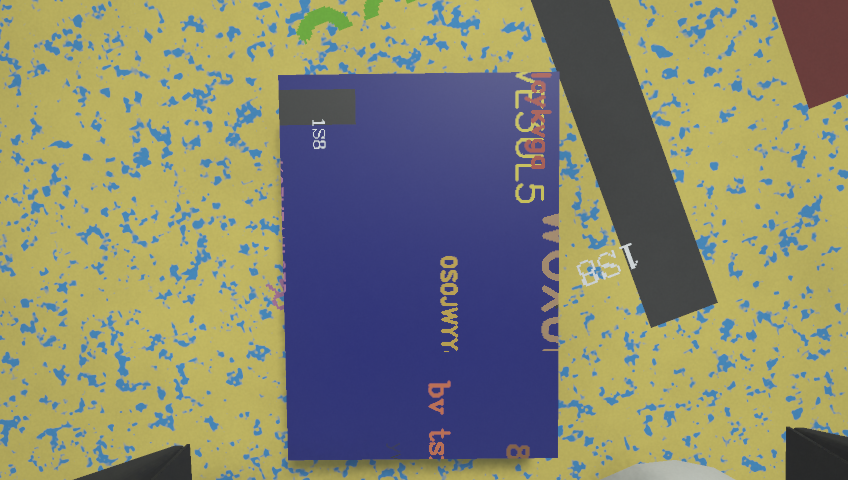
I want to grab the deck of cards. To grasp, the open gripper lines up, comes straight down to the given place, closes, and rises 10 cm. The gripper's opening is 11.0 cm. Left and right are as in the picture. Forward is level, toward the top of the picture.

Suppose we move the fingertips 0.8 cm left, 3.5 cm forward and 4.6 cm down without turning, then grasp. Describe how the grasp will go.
It's held firmly, and lifts cleanly.
